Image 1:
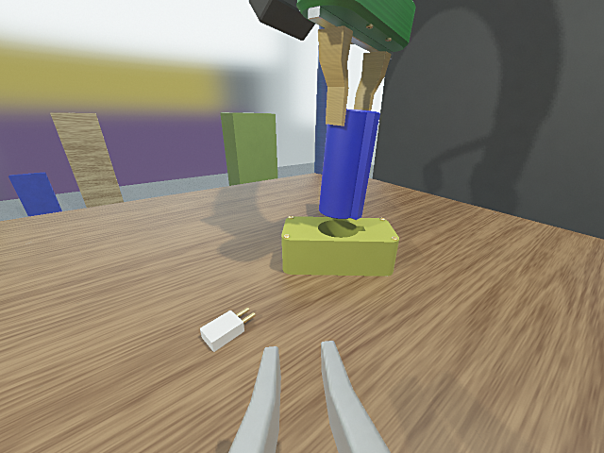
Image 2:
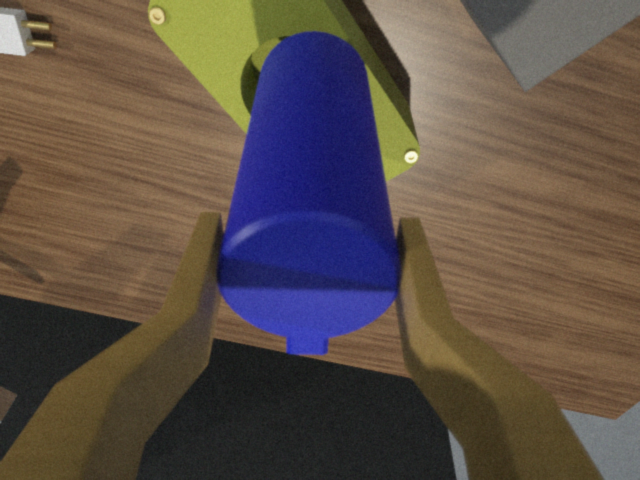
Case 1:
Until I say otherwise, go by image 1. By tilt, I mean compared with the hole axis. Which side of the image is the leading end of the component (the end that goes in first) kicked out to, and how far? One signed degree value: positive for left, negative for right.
3.6°

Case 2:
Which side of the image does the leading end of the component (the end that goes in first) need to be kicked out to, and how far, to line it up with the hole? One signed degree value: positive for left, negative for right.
-3.6°

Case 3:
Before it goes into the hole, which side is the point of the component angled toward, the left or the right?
It's angled toward the left.

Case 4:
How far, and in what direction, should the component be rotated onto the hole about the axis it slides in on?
38.3 degrees counterclockwise

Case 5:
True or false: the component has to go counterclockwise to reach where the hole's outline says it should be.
True.

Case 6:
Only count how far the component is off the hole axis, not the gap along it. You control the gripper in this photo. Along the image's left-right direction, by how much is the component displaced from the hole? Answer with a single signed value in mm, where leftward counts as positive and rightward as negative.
+2.0 mm

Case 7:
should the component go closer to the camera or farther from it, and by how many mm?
closer to the camera, 11.6 mm
